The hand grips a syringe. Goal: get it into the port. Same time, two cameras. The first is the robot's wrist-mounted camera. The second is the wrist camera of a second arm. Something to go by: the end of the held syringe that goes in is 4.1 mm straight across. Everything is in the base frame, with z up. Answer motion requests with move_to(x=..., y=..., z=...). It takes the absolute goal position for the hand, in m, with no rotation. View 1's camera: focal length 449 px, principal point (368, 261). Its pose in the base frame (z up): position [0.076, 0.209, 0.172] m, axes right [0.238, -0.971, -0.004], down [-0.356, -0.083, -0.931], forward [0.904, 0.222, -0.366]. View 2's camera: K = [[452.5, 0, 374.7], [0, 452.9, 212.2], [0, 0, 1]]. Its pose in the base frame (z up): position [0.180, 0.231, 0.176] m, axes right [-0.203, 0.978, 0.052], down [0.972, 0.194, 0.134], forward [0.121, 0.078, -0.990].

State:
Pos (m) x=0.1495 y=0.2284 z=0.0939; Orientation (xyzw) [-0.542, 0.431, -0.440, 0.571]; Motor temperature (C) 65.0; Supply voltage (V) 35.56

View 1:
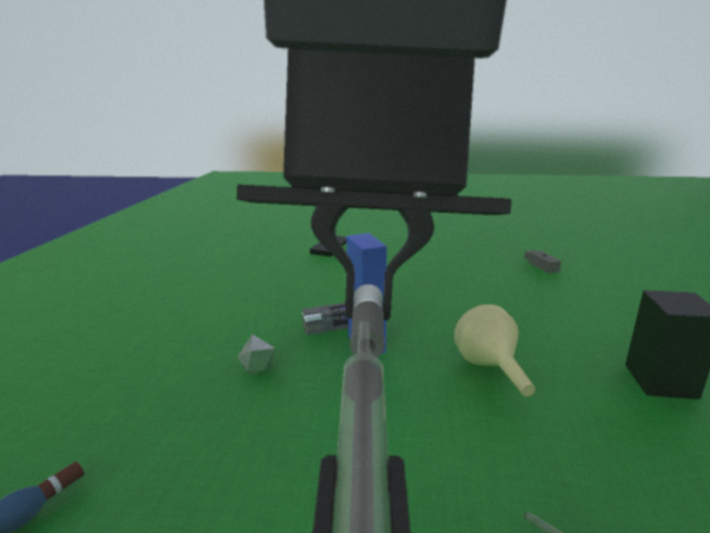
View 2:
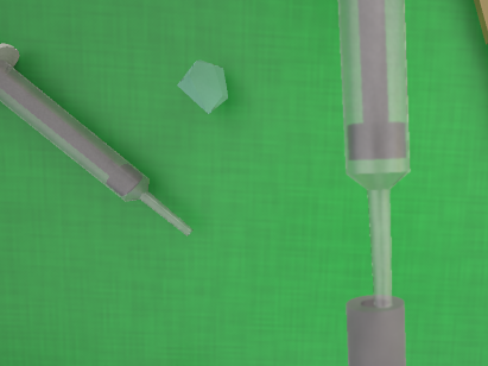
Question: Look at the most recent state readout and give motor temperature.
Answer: 65.0 C
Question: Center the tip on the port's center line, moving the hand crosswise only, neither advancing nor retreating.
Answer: move_to(x=0.1501, y=0.2275, z=0.0835)
